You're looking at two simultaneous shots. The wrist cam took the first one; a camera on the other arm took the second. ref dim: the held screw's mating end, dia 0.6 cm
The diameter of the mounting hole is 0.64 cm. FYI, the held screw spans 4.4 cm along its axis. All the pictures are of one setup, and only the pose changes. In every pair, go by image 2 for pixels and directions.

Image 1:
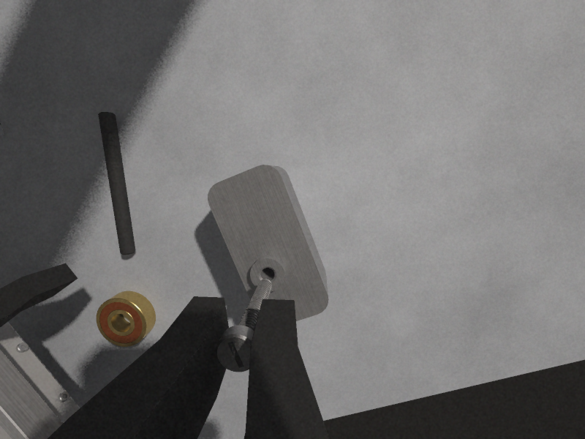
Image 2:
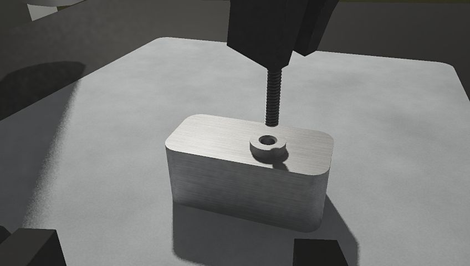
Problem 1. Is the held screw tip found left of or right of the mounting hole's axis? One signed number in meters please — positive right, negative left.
+0.0013
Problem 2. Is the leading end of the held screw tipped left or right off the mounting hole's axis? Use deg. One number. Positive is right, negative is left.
0
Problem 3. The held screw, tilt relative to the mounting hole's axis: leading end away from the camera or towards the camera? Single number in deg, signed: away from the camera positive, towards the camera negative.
0
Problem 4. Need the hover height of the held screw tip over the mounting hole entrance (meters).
0.0082

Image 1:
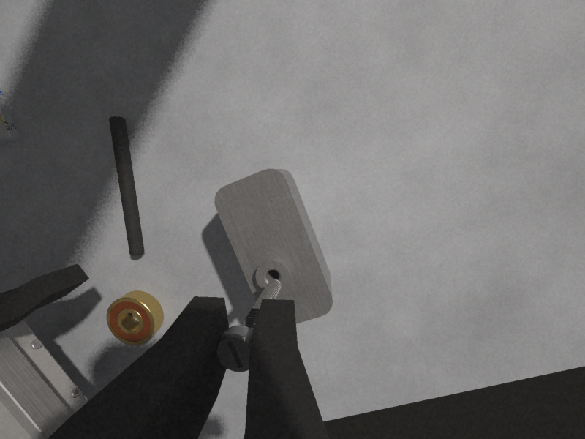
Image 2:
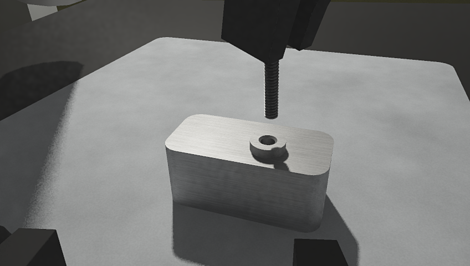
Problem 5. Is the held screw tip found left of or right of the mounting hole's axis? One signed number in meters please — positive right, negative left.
+0.0010
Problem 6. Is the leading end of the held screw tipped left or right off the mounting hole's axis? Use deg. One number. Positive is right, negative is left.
+2
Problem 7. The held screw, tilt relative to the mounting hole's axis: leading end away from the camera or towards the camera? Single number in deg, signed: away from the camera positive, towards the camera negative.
+4
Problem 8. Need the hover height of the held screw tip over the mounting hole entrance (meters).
0.0104

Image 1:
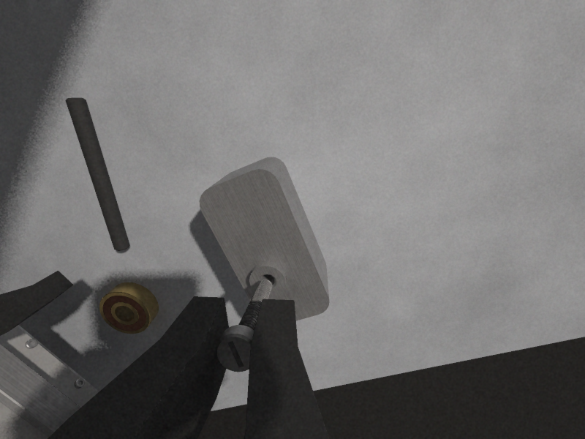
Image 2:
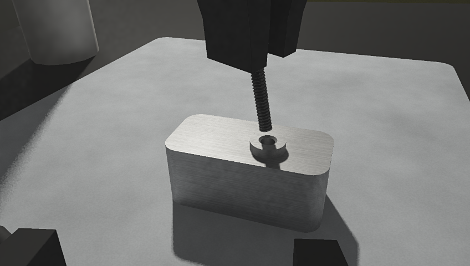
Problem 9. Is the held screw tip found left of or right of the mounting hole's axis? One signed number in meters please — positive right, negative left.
-0.0010
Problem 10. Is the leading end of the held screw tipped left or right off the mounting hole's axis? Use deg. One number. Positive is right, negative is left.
+10
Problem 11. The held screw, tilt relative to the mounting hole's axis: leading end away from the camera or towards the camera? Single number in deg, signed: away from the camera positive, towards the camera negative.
-6
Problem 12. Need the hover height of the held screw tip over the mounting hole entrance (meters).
0.0048

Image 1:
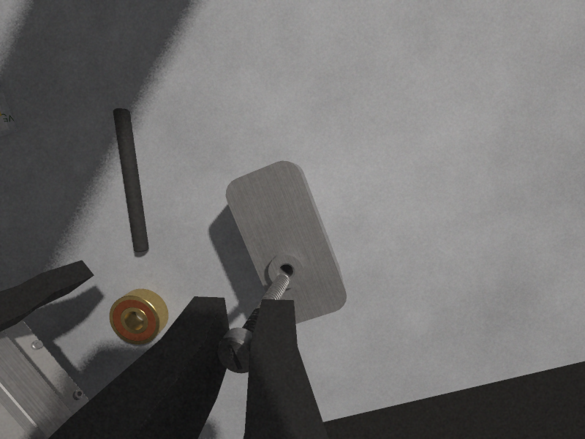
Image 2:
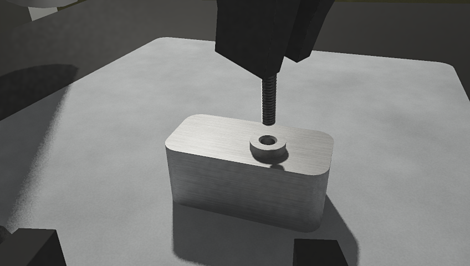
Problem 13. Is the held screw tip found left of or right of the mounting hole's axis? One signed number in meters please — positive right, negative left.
0.0000
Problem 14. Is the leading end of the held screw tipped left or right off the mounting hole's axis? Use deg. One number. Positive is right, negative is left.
+1
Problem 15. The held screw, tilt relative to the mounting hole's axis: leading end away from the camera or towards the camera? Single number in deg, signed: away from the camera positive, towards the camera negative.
+12
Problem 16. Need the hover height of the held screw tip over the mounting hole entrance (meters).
0.0091

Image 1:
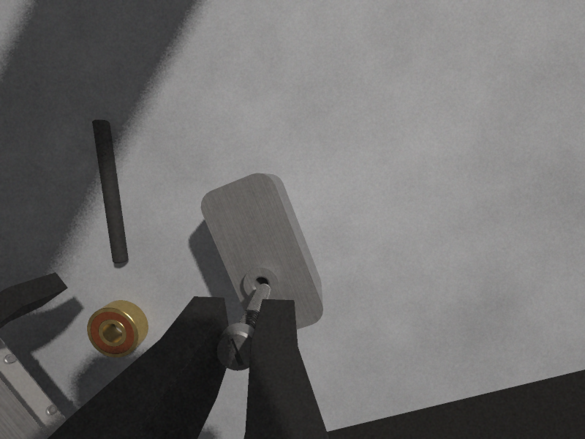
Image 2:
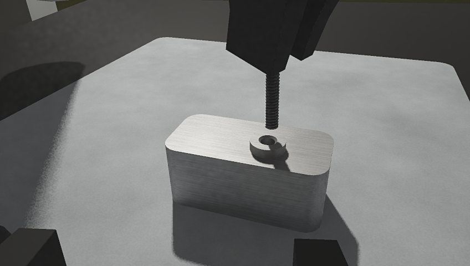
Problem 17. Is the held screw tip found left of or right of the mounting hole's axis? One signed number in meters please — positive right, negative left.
+0.0014
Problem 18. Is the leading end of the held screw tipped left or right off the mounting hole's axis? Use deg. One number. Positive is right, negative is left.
+1
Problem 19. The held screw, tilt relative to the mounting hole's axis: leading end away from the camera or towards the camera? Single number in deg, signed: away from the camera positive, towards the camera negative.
-2
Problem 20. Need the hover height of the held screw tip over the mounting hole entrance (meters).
0.0056

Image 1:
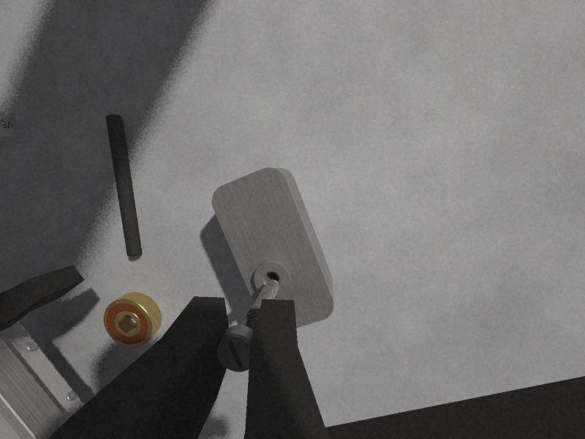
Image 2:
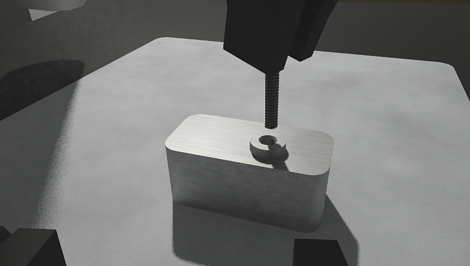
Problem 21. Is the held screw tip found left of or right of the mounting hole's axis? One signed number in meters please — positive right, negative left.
+0.0010
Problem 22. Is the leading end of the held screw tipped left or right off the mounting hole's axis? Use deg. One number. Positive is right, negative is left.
+1
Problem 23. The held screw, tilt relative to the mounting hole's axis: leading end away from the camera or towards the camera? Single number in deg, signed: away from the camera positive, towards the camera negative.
+2
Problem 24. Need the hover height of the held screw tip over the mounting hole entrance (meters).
0.0062
